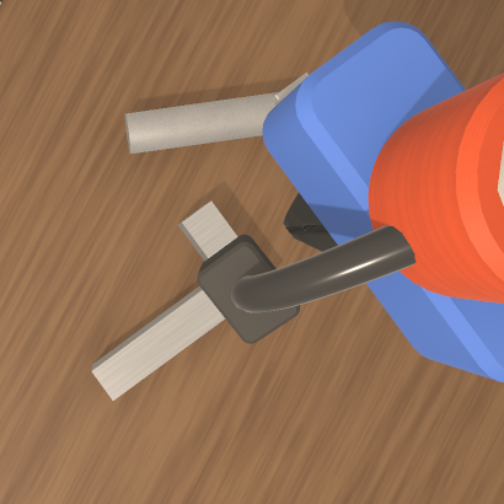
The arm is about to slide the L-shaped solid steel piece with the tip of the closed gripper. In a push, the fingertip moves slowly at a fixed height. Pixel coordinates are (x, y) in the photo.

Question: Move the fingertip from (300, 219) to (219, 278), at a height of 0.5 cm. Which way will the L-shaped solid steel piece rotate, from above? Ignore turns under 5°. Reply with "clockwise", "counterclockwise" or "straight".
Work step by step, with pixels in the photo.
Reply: In the photo, it goes mostly left.
The center of mass is at (188, 303).
The push's line passes through the center of mass.
Pushing left, through the center of mass, slides it with almost no turn.
Answer: straight
